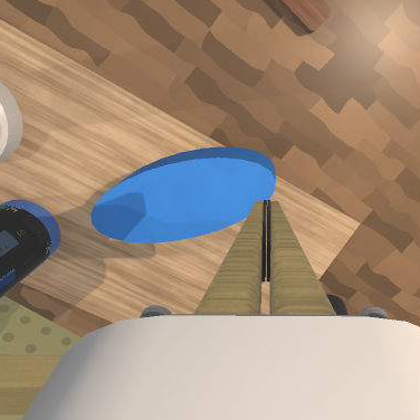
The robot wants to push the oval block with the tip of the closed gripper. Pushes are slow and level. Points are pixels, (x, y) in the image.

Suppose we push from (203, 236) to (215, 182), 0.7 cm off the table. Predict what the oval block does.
It slides, and turns counterclockwise by about 25° (seen from above).
